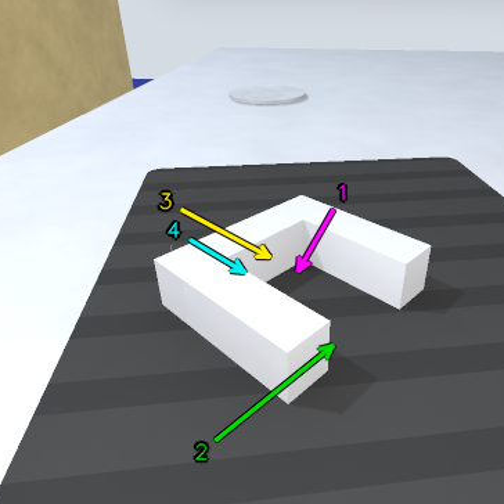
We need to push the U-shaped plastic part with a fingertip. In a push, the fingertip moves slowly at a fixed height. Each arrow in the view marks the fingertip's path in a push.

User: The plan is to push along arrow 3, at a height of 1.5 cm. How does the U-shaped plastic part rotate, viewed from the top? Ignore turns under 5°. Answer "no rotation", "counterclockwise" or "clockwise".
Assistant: no rotation
